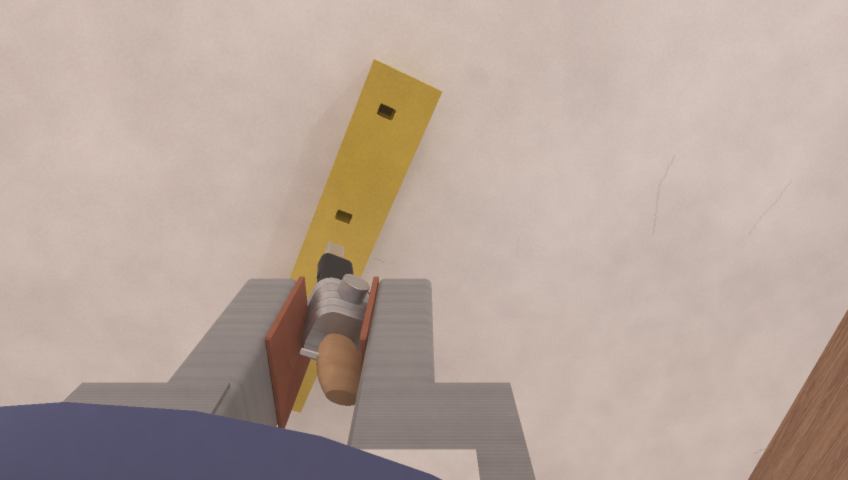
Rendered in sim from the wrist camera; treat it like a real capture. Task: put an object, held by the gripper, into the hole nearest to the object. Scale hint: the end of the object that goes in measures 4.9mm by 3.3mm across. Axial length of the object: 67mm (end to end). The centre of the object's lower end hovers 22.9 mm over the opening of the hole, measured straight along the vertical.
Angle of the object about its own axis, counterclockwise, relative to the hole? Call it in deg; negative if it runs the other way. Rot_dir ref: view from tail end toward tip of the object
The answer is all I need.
-4
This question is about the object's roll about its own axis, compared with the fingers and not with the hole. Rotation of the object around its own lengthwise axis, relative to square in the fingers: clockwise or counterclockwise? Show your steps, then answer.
Across its tip, its midline runs from (326, 245) to (341, 251)
Square in the fingers, that would run from (326, 248) to (342, 247)
So it's rolled about 28° clockwise
Answer: Clockwise
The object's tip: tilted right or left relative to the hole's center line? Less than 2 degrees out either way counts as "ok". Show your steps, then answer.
Tip at (334, 248)
50 mm back along its center line: (339, 341)
If it were straight, that would be at (313, 342)
The difference has a component of 25.1 px right
At about 4.88 px/mm, that's 25.1 / 4.88 = 5.1 mm
Its tail end leans asin(5.1 / 50) = 6° that way, so its tip points left
Answer: Left
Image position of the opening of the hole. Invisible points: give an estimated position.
(343, 217)
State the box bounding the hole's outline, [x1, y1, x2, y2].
[334, 209, 352, 224]
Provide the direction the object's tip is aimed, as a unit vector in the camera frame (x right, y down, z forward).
[-0.20, -0.37, 0.91]
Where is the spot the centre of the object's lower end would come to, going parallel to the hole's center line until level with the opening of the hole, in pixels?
(339, 222)
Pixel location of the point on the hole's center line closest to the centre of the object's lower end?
(338, 241)
